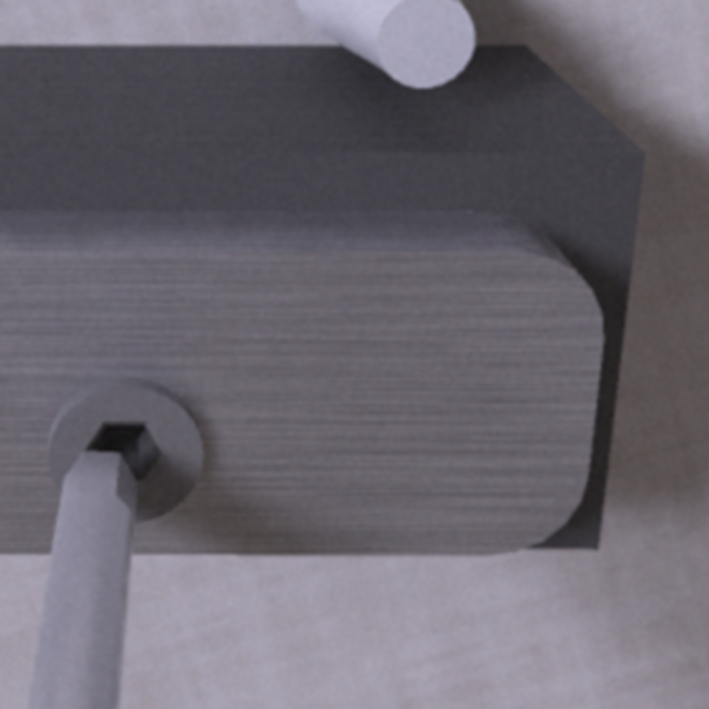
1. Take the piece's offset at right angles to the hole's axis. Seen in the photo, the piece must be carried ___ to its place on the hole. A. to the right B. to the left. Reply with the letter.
A

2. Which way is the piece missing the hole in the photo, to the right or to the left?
It's missing it to the left.

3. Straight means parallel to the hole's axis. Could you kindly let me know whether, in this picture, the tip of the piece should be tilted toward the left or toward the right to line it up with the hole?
The tip should be tilted toward the left.
